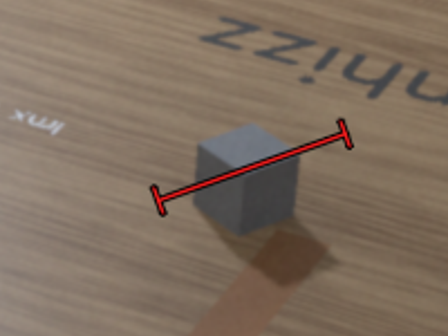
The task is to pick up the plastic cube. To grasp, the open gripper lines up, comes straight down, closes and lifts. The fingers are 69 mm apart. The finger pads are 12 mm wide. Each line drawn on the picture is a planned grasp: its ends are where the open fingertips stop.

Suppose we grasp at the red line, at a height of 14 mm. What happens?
It's held firmly, and lifts cleanly.
